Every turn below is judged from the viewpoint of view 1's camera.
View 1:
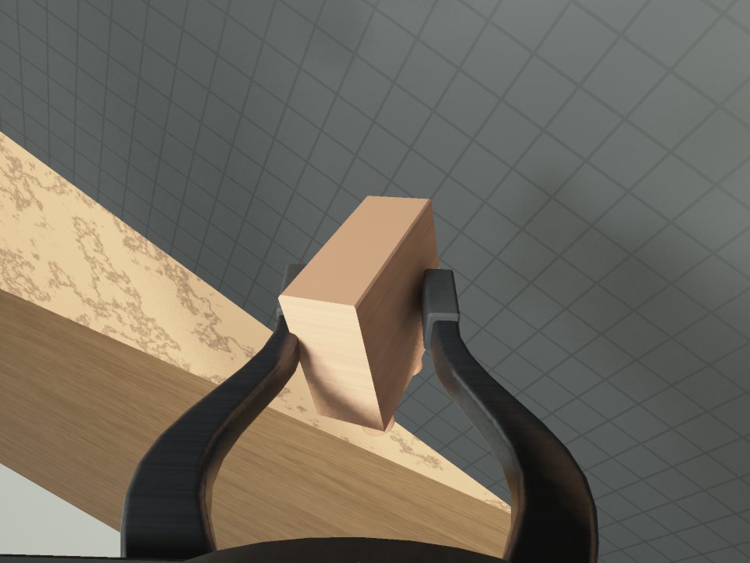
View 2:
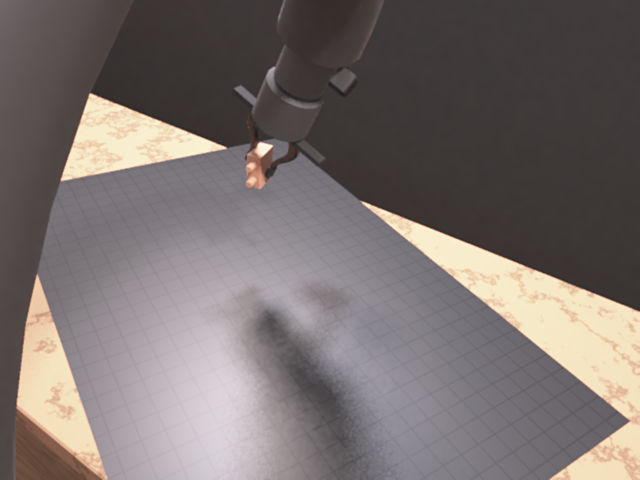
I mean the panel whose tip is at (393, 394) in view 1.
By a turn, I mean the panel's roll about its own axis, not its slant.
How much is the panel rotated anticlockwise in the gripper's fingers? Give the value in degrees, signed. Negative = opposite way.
-23
